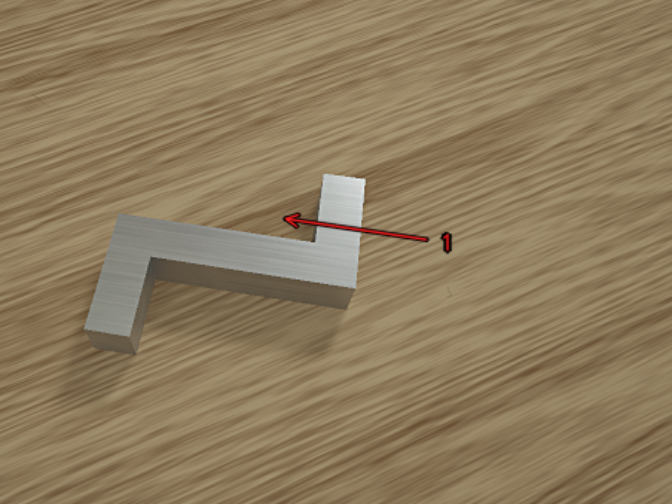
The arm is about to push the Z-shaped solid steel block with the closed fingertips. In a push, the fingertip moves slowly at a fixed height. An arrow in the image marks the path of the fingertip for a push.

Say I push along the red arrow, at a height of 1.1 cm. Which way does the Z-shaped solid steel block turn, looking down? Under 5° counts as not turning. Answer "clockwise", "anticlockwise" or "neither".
anticlockwise
